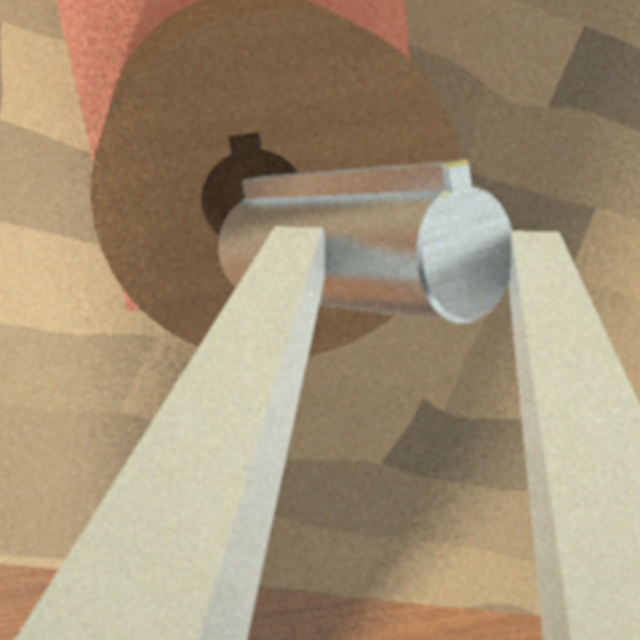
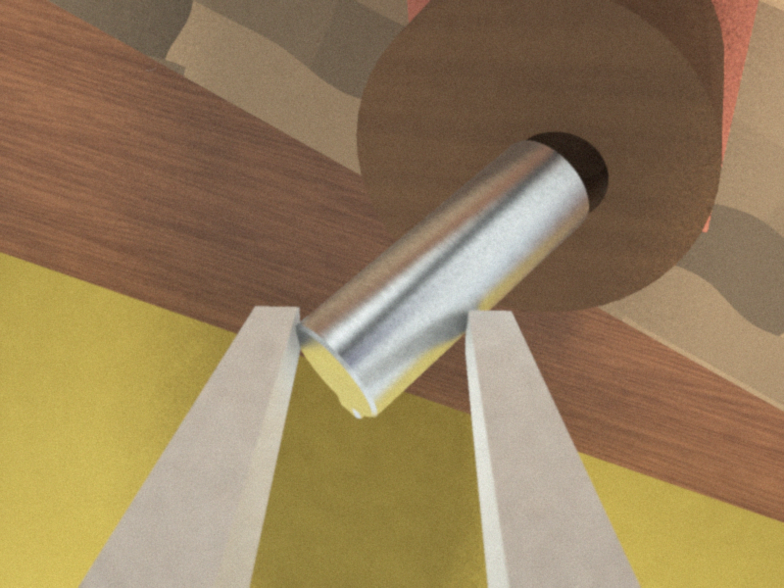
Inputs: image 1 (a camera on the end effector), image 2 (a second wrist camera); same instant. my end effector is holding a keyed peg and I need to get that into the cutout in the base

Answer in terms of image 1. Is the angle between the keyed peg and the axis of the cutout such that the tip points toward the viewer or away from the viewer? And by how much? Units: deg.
Away, 10°
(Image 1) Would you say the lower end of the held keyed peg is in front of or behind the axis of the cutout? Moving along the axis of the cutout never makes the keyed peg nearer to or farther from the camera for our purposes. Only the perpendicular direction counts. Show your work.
Image 1: tip at [264, 245], cutout at [254, 198]
Image 2: tip at [547, 183], cutout at [556, 178]
Let g be the gap along the axis, d the offset away from image 1's camera, and s the offset to the right in image 1
s ≈ -0.9 mm
In image 1 it looks 8.5 mm out along the axis: 0.32 g + 0.95 d + 0.01 s = 8.5
In image 2 it looks 1.4 mm out along the axis: 0.51 g - 0.8 d + 0.32 s = 1.4
Solving: g = 11.4 mm, d = 5.1 mm
=> Behind
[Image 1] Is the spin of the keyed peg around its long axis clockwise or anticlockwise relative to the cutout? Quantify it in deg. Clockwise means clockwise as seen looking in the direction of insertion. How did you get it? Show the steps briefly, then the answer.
Across its tip, its midline runs from [254, 189] to [273, 301]
Matched to the cutout, that would run from [251, 190] to [276, 300]
So it's rolled about 3° clockwise
=> Clockwise, 3°
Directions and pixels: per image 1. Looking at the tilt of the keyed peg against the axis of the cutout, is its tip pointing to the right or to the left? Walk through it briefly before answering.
Tip at [264, 245]
50 mm back along its center line: [465, 253]
If it were straight, that would be at [309, 391]
The difference has a component of 193.4 px to the right
At about 7.79 px/mm, that's 193.4 / 7.79 = 24.8 mm
Its back end leans asin(24.8 / 50) = 30° that way, so its tip points to the left
=> Left
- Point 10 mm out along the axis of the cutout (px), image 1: [259, 215]
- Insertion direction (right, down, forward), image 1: [-0.29, -0.32, 0.90]
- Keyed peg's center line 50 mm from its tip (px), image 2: [337, 369]
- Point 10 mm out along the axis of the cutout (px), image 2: [546, 205]
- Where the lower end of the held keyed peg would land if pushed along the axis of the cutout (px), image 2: [558, 153]
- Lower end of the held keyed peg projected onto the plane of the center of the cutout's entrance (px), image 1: [257, 224]
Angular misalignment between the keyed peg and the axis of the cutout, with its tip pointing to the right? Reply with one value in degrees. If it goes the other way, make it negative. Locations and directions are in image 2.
24
